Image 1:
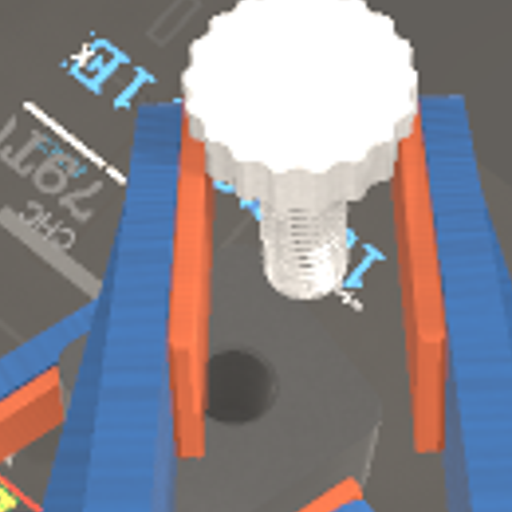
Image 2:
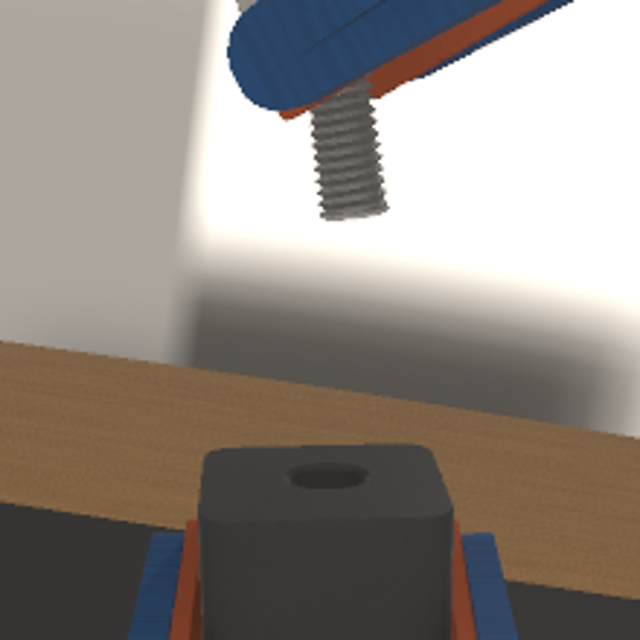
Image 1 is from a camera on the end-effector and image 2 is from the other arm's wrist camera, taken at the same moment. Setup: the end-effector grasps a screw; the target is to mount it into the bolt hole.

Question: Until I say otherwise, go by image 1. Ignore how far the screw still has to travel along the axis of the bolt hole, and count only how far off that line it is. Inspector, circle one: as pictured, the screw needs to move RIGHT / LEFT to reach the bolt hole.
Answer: Left
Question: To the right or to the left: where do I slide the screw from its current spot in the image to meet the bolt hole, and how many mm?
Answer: To the left, 6 mm
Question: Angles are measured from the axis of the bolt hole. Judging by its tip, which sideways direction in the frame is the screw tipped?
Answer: Right
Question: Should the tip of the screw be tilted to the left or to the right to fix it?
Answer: The tip should be tilted to the left.
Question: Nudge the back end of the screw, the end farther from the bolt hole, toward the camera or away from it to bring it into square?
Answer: Toward the camera
